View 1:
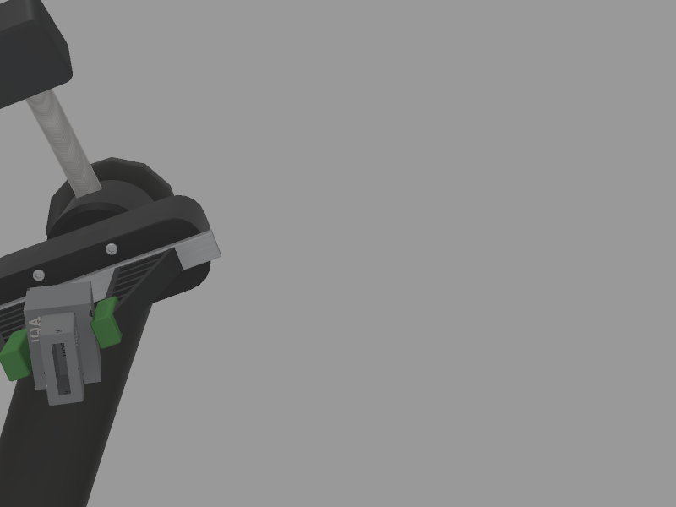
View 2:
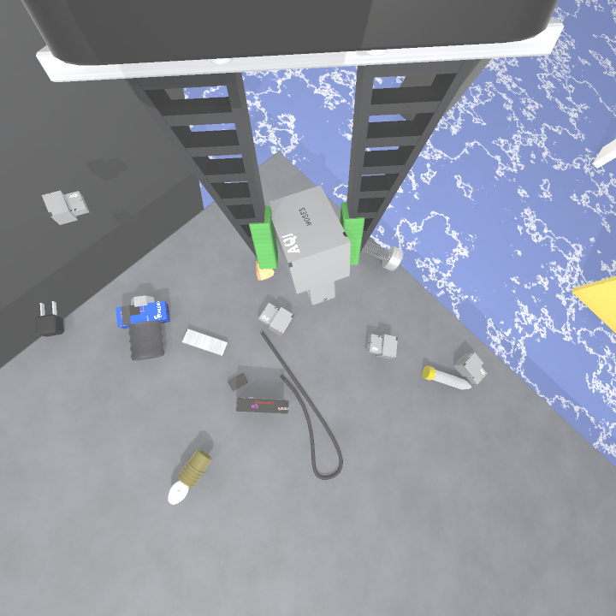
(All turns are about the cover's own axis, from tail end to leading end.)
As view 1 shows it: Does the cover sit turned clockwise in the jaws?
Yes

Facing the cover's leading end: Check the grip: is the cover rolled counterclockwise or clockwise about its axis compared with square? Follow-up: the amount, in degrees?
Clockwise, 16.4°

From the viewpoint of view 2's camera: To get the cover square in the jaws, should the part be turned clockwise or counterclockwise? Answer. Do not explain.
Clockwise

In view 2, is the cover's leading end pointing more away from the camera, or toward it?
Away
